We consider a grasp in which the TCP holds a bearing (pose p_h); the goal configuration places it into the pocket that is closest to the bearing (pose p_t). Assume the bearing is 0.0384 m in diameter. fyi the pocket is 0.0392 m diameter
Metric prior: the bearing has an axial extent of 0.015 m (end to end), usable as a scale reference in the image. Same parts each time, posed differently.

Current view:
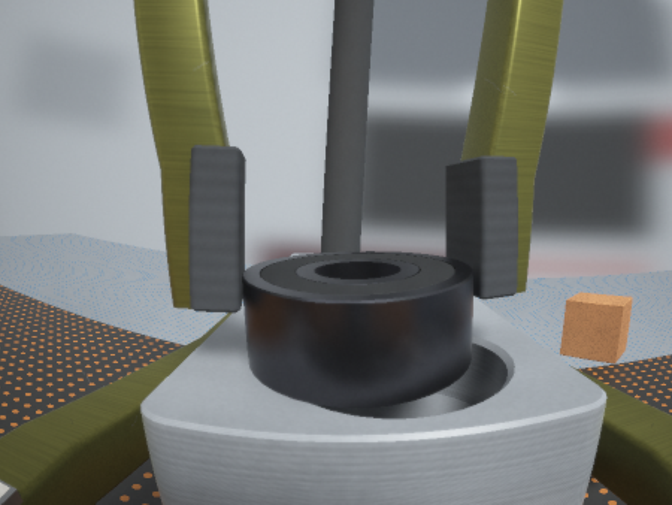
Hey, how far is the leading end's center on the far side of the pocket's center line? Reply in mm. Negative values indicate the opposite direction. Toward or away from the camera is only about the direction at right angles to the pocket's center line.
0.9
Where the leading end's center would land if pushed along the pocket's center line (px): (359,358)

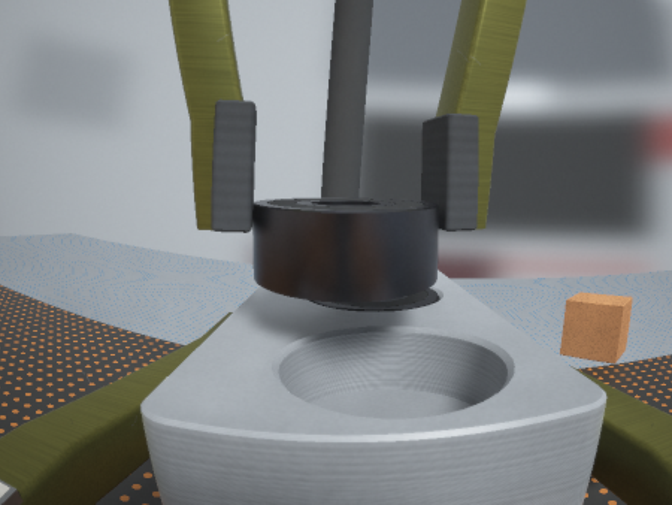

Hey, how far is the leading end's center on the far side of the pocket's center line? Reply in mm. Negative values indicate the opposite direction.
18.2
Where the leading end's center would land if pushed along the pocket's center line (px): (345,329)

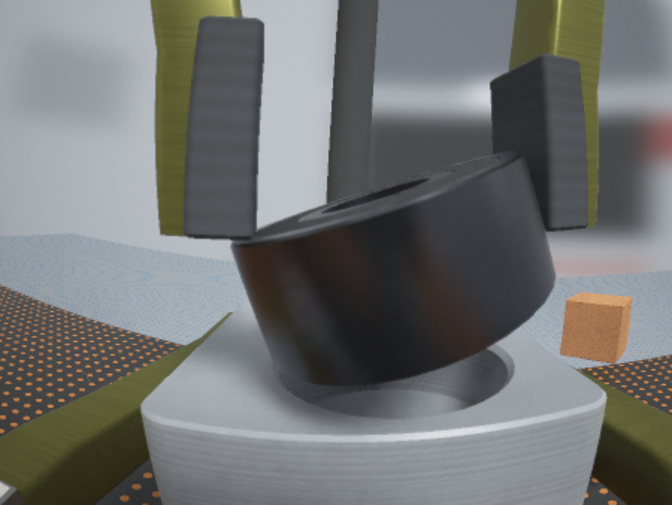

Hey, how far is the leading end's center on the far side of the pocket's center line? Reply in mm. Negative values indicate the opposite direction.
-14.7
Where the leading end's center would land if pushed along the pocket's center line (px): (408,398)

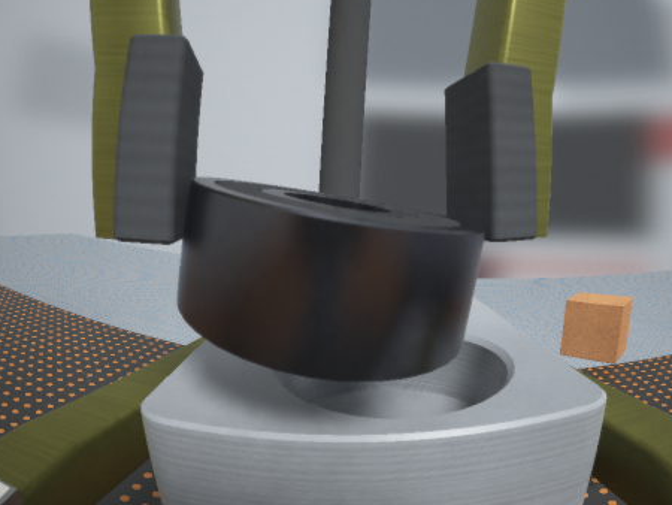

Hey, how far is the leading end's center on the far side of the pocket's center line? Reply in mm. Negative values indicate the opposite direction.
-13.5
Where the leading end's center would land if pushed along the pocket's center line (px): (322,394)

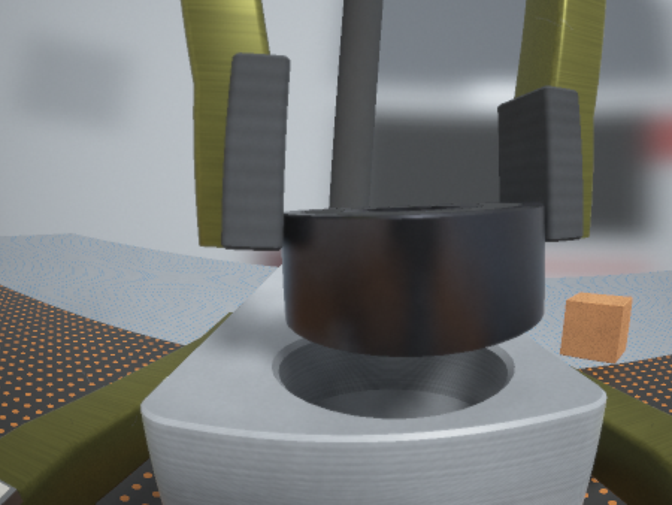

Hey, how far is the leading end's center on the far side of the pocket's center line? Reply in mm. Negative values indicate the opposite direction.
-7.2
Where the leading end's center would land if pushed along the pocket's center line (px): (413,377)

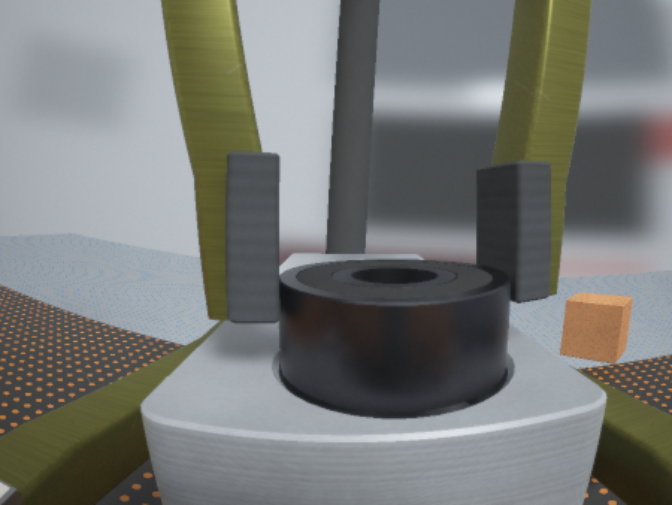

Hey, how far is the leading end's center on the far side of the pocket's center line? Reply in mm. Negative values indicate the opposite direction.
0.0
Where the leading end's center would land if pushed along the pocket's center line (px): (393,360)

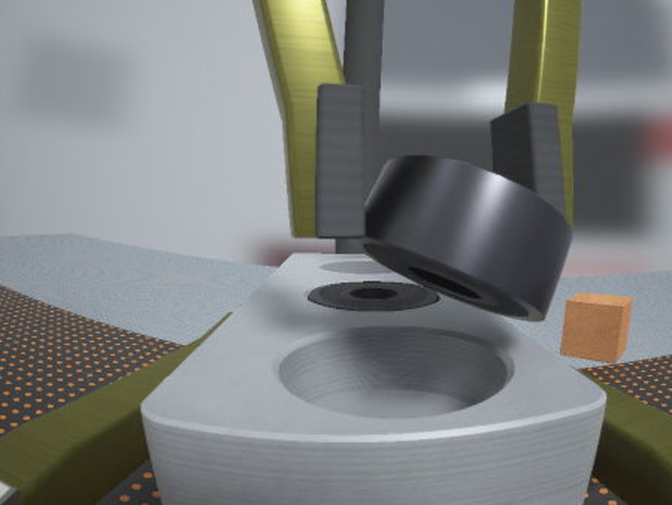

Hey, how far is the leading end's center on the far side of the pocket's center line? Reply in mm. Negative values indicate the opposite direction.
5.5
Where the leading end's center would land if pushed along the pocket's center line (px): (442,350)

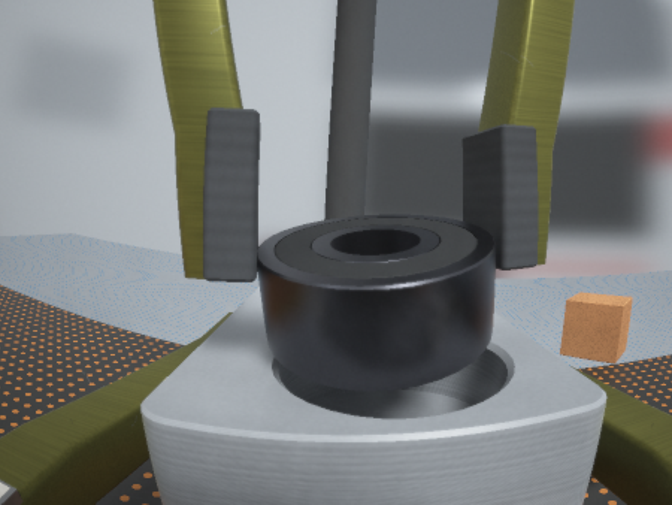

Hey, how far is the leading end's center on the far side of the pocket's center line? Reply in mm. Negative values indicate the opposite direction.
0.9
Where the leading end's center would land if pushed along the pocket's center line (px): (379,358)
